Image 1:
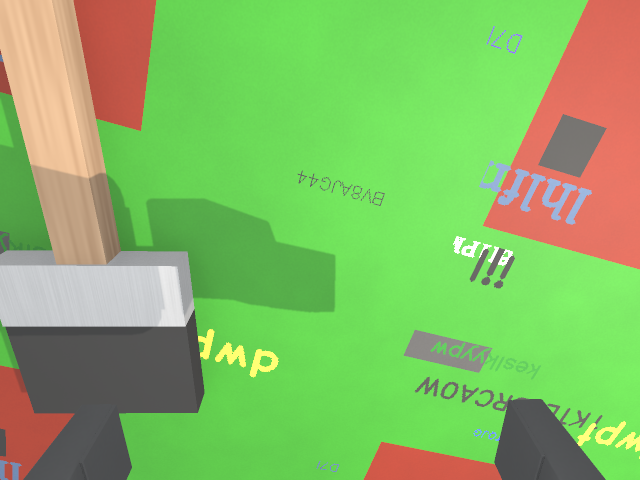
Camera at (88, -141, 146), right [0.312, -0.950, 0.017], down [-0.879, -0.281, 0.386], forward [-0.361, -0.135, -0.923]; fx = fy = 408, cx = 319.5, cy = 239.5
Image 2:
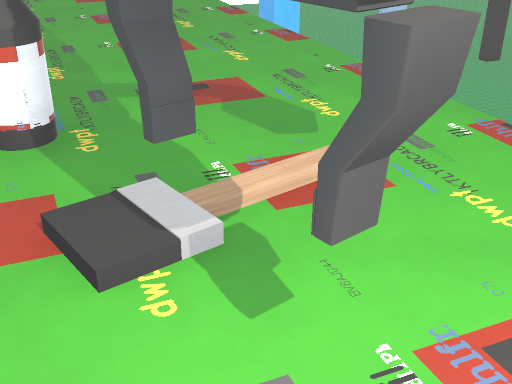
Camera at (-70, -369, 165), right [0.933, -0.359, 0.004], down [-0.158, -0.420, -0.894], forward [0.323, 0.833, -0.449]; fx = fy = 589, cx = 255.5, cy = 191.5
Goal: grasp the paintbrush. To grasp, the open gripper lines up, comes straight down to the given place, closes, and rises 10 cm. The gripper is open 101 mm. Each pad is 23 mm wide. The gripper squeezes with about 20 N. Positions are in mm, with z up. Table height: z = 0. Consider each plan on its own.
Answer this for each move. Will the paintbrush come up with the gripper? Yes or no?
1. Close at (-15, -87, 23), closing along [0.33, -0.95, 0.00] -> No
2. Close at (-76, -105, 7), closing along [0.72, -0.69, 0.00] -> No
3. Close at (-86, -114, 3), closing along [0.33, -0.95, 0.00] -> No
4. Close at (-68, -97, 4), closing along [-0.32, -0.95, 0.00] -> No
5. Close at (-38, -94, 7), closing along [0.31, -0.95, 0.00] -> Yes
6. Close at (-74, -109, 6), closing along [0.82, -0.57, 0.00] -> No
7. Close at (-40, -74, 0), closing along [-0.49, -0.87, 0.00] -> No
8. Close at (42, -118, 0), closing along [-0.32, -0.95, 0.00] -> No
